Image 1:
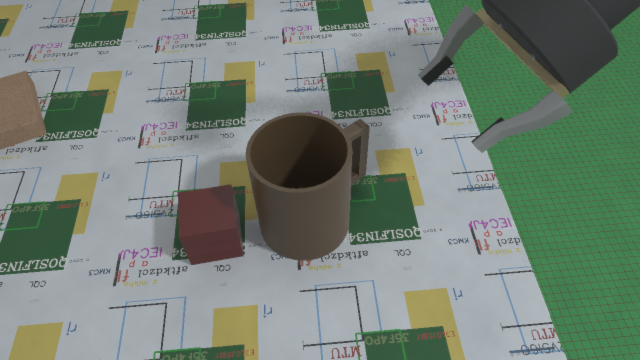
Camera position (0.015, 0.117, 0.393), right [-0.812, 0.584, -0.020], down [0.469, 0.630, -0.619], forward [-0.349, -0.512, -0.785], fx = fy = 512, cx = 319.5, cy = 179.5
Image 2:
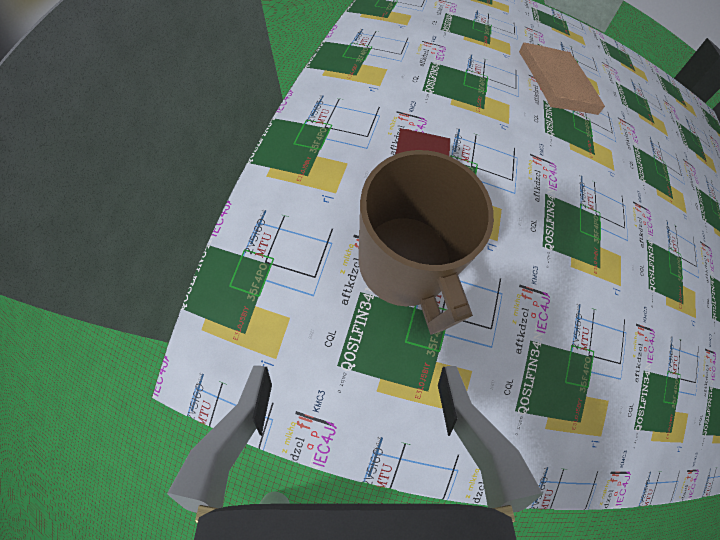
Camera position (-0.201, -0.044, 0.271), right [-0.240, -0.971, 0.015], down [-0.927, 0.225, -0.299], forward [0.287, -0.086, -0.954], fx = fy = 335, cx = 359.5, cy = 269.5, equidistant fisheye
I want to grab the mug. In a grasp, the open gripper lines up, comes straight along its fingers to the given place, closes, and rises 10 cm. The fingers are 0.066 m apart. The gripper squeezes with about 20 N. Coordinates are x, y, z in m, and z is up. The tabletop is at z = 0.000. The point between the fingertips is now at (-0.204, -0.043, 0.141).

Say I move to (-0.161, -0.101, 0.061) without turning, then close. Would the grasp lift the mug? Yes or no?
Yes
